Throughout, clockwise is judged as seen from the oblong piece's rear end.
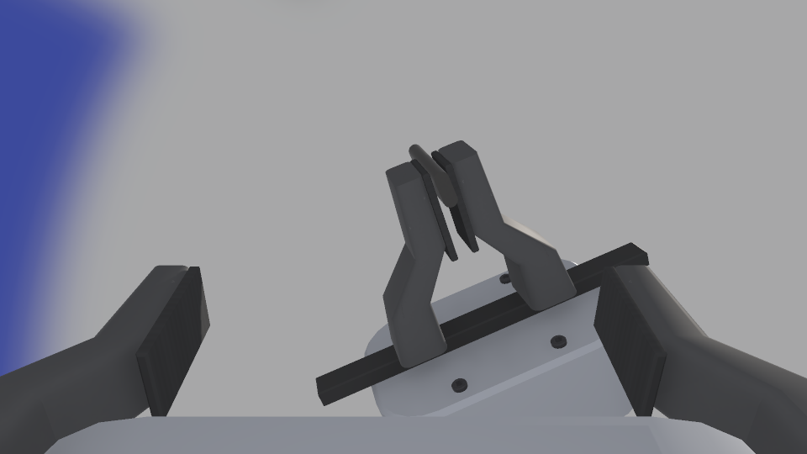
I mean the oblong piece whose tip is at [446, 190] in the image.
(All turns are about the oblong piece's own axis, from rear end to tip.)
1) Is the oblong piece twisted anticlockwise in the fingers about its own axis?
No
